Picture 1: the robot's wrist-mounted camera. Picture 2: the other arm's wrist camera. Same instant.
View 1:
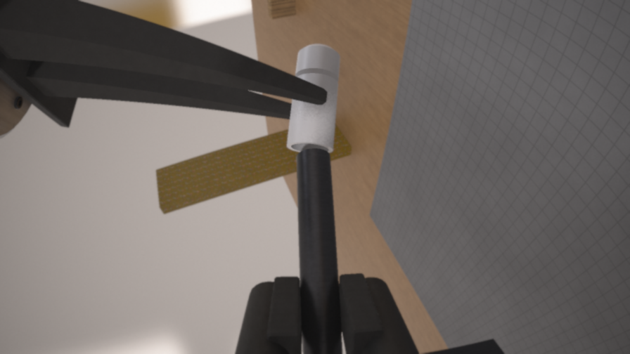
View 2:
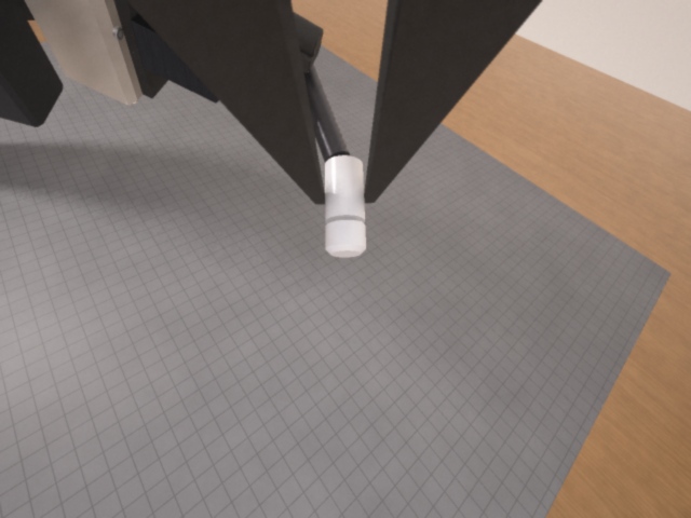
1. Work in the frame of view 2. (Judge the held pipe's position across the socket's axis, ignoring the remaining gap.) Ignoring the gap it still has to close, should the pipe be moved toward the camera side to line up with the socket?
Yes
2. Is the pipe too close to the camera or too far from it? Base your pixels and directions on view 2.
Too far
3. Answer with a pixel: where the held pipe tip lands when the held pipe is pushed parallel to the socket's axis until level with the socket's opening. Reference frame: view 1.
[314, 147]
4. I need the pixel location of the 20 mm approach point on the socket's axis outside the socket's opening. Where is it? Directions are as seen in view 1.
[304, 207]
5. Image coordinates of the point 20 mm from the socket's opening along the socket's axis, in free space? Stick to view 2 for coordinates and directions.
[342, 123]
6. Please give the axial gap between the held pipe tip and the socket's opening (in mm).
3.2 mm
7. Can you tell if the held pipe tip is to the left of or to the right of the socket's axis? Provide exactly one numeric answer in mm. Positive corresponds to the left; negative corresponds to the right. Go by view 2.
+2.4
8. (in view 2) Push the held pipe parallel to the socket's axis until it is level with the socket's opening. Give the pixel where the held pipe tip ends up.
[337, 166]
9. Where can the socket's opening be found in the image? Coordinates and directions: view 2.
[343, 165]
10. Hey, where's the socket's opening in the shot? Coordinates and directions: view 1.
[309, 148]
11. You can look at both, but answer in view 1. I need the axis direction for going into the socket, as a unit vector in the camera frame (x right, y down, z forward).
[0.09, -0.98, 0.15]
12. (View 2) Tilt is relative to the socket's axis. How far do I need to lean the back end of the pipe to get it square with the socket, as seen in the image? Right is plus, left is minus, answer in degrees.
18°
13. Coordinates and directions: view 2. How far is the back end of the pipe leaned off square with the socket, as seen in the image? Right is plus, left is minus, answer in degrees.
-18°
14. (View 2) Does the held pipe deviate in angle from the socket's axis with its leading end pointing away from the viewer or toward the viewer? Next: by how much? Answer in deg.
toward, 1°
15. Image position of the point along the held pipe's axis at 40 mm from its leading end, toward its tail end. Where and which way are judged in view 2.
[308, 83]
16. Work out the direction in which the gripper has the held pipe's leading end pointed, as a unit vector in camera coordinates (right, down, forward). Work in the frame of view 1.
[-0.04, -0.91, 0.42]
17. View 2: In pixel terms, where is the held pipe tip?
[337, 159]
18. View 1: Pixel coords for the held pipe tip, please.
[313, 156]
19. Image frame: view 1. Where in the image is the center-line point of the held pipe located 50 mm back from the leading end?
[320, 314]
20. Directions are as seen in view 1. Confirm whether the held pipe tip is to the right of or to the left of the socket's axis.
right
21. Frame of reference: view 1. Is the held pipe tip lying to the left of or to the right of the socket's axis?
right
